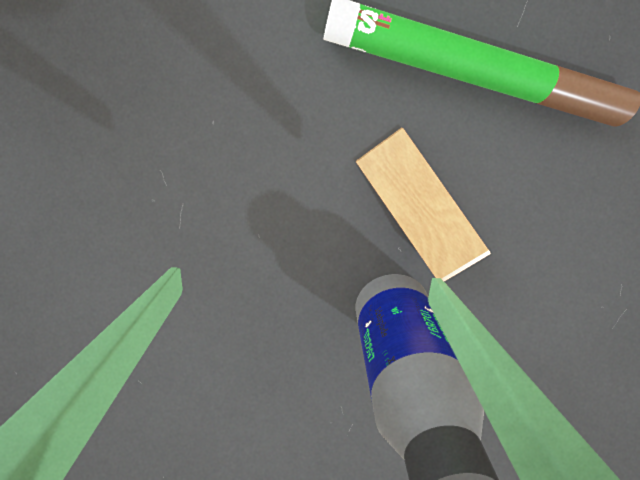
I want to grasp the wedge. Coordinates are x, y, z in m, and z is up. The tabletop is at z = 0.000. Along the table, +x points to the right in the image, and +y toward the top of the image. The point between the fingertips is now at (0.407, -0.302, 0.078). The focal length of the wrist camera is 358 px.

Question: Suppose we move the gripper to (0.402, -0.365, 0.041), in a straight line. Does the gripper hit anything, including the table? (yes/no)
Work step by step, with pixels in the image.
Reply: Path of the gripper's tip: (307, 284) to (300, 356)
Height above the table: 0.078 m to 0.041 m
After 0.039 m, a finger hits the bottle at (419, 375).
Answer: yes

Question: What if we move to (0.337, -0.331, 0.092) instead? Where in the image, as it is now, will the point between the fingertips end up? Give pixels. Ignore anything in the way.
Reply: (91, 385)
